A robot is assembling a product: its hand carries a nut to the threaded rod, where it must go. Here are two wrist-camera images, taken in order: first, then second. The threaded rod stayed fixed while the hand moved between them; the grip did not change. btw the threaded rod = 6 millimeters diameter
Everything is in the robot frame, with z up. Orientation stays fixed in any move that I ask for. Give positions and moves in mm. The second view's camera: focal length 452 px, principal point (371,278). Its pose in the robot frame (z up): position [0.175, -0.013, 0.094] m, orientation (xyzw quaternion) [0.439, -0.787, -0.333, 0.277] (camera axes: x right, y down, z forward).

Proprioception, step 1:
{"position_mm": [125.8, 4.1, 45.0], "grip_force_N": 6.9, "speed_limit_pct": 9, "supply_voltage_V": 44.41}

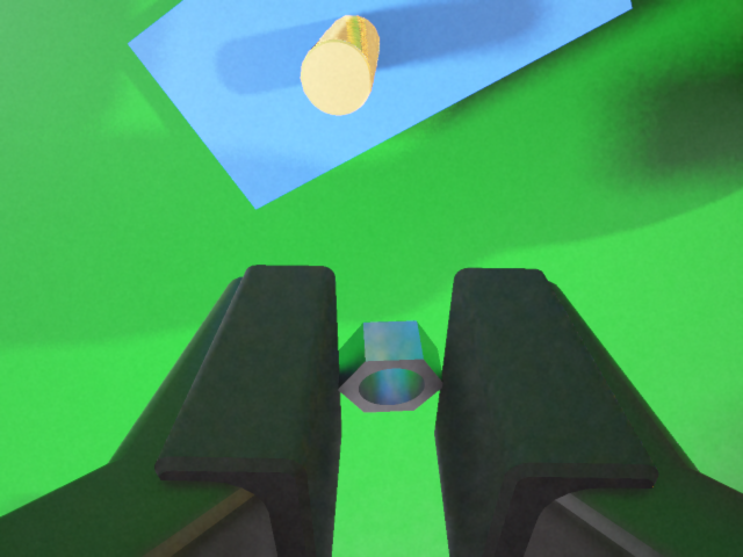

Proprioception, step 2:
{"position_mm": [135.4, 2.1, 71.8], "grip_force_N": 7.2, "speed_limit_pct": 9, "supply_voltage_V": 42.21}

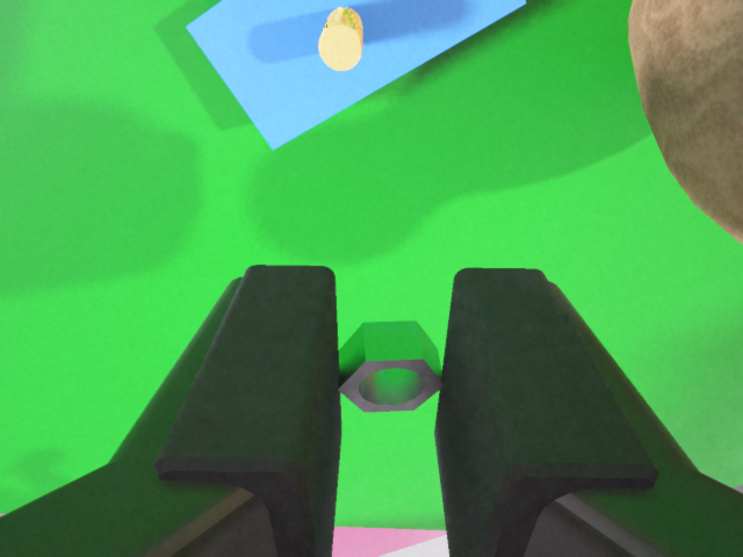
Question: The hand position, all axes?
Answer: [135.4, 2.1, 71.8]
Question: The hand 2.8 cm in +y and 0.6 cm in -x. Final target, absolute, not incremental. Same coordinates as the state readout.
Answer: [129.4, 30.1, 71.8]
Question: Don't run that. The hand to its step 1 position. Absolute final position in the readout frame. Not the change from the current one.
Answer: [125.8, 4.1, 45.0]
